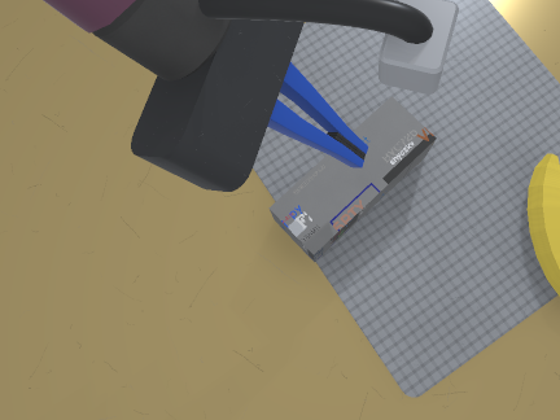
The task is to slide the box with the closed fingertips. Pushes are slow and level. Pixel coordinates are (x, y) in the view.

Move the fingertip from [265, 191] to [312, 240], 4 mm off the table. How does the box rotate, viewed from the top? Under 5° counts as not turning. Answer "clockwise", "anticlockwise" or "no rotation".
anticlockwise
